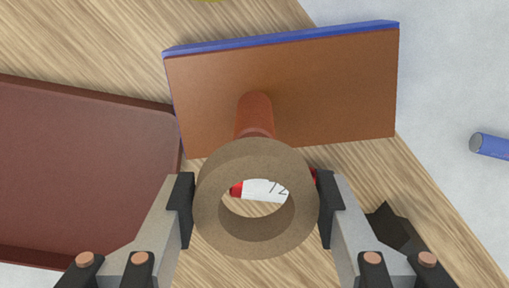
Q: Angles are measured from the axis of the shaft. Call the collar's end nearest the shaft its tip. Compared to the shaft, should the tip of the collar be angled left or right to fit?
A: Right.

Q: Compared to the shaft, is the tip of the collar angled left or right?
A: Left.

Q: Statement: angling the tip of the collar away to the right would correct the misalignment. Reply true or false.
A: true

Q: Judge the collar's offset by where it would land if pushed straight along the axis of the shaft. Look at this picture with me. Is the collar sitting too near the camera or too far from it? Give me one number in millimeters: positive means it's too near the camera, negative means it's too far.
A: -11.8 mm
